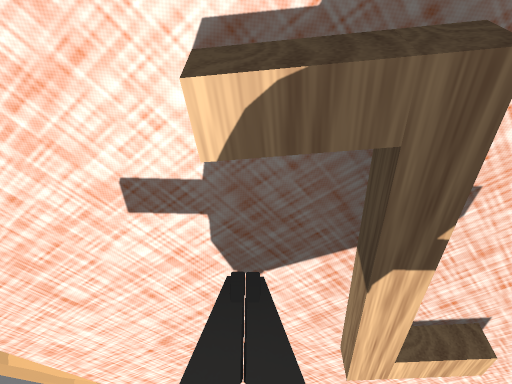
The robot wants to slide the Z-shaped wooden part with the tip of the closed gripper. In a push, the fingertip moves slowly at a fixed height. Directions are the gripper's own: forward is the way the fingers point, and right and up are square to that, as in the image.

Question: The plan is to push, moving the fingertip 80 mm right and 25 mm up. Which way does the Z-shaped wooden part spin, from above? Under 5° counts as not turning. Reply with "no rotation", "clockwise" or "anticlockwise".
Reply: clockwise

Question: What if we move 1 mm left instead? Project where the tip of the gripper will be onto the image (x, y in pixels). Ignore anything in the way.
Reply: (243, 285)
